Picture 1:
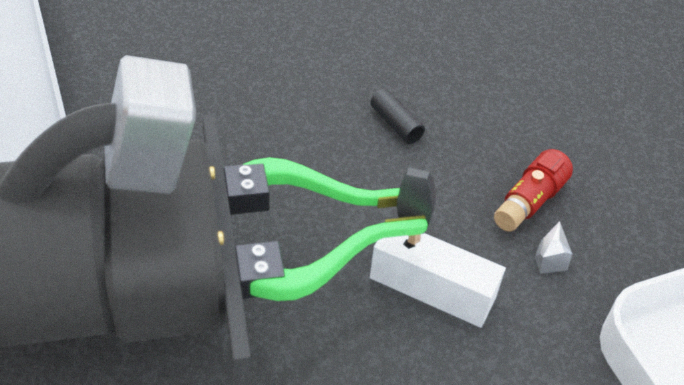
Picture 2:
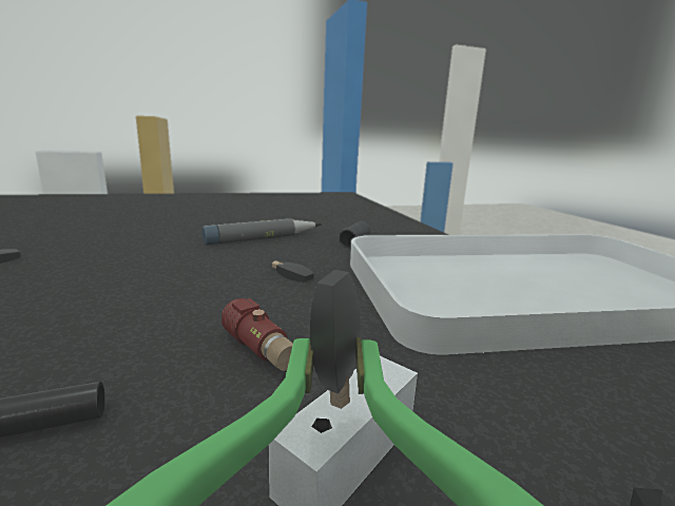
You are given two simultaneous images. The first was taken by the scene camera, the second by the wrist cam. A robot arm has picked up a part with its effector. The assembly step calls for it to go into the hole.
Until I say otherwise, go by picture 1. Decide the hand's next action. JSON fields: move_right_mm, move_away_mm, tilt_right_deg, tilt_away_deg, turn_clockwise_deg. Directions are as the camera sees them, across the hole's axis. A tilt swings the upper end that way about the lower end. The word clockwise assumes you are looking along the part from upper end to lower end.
{"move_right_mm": -1.7, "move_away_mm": 4.5, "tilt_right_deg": 5, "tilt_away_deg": -3, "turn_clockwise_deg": 10}
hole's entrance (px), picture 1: (409, 243)
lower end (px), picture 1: (414, 240)
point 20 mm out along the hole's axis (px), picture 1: (414, 214)
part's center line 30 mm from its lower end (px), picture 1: (416, 189)
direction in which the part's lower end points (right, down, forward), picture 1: [0.02, 0.72, 0.69]
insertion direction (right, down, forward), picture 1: [-0.06, 0.67, 0.74]
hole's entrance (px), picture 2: (322, 424)
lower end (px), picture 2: (339, 401)
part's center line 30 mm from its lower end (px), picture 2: (335, 308)
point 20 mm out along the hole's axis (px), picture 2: (324, 365)
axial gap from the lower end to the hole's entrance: 8.4 mm
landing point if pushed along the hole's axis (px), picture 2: (338, 425)
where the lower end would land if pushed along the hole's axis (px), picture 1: (411, 252)
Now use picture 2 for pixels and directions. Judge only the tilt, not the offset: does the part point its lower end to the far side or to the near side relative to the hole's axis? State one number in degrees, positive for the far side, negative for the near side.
4
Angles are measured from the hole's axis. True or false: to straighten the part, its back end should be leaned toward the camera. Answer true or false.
false
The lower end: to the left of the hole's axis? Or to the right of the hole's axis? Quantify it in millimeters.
right, 4.8 mm
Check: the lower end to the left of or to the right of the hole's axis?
right
